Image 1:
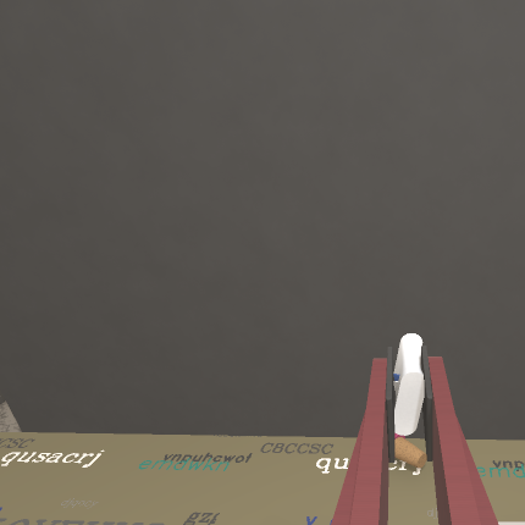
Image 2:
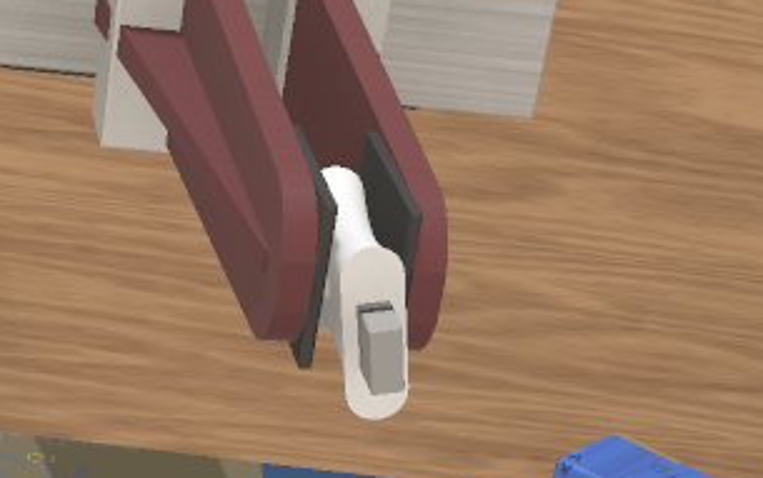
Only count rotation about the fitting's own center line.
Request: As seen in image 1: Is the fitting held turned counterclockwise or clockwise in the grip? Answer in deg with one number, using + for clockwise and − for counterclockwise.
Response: +12.1
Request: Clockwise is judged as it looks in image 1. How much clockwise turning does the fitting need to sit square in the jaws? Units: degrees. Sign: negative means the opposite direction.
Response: -12.1
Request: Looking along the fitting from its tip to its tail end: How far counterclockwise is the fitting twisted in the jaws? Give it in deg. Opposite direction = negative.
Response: +12.1
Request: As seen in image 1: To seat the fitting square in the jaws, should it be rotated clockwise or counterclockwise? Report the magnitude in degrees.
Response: Counterclockwise, 12.1°
